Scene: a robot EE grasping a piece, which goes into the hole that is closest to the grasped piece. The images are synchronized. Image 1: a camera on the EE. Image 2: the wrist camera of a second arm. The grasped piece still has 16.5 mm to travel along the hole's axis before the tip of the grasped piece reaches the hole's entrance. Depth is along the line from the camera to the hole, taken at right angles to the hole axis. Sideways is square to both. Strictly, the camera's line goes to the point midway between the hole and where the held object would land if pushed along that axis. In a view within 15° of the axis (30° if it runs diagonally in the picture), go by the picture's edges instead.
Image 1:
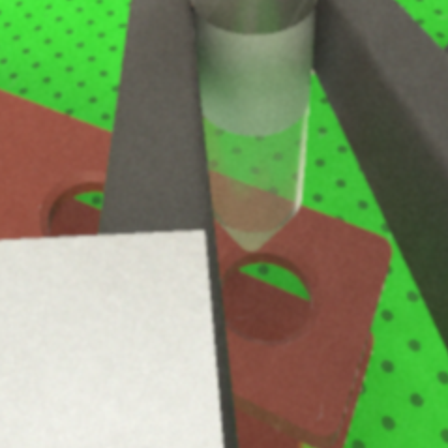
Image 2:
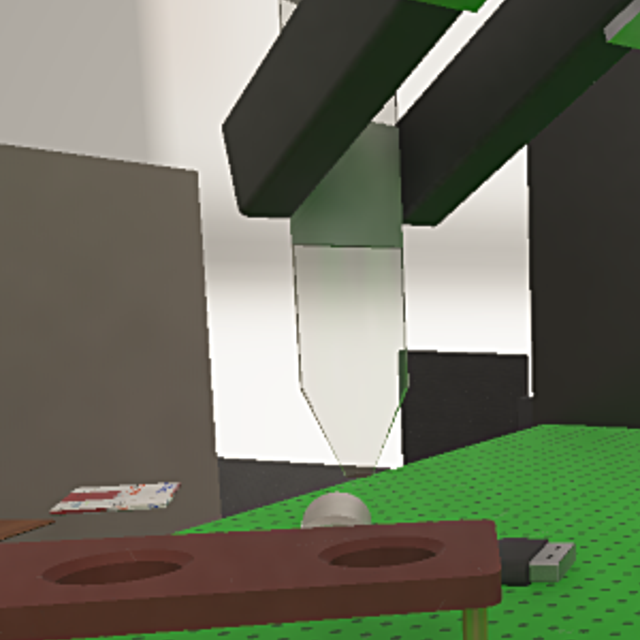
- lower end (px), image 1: (250, 240)
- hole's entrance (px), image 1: (265, 290)
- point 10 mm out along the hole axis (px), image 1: (266, 266)
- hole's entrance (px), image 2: (383, 550)
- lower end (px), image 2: (359, 475)
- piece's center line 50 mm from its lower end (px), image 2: (347, 237)
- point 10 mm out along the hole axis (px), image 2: (381, 505)
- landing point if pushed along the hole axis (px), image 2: (362, 551)
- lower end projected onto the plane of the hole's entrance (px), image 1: (249, 280)
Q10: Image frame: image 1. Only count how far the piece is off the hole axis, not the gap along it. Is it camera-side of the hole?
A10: No.
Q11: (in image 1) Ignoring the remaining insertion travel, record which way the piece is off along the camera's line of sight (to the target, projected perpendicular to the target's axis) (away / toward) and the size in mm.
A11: Away, 2.0 mm
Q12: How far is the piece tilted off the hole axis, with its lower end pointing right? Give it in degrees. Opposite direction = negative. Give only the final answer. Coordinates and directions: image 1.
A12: 0
